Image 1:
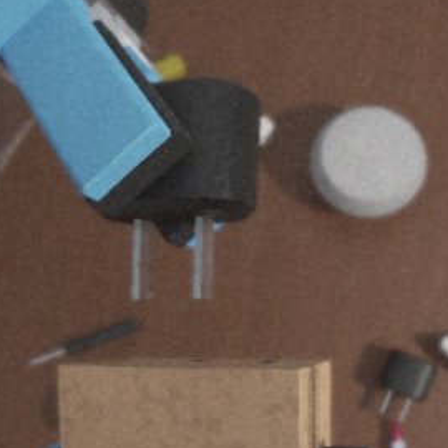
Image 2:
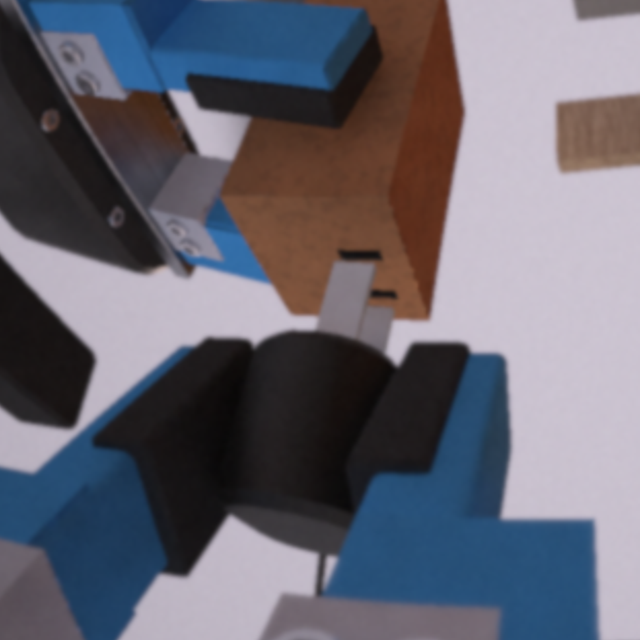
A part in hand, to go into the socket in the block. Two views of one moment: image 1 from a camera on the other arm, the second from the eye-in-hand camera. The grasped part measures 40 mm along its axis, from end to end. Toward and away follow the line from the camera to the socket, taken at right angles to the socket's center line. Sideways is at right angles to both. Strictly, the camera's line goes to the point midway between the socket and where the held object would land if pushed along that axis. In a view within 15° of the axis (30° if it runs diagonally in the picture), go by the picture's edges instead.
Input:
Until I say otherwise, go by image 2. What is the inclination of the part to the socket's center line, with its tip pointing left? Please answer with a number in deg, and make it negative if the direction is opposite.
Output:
-2.1
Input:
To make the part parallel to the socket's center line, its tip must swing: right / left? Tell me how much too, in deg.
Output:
2.1 deg left
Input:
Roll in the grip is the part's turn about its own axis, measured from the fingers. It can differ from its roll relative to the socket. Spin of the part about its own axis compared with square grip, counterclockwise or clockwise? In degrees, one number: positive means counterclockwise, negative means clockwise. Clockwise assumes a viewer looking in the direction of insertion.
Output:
0.0
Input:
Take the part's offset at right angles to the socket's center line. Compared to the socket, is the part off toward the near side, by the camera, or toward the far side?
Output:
Toward the near side, 14.9 mm.
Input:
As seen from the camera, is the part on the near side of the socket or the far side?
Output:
near
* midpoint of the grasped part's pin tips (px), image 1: [172, 300]
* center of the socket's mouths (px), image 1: [232, 361]
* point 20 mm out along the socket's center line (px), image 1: [234, 247]
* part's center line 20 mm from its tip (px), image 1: [175, 195]
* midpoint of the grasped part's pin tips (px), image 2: [366, 286]
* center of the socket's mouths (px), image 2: [368, 275]
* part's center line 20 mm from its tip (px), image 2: [337, 403]
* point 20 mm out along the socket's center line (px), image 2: [348, 375]
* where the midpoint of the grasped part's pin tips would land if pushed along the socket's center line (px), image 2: [378, 229]
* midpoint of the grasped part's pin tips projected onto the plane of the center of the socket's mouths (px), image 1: [171, 359]
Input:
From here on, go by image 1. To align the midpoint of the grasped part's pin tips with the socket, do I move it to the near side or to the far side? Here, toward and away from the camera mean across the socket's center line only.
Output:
near side
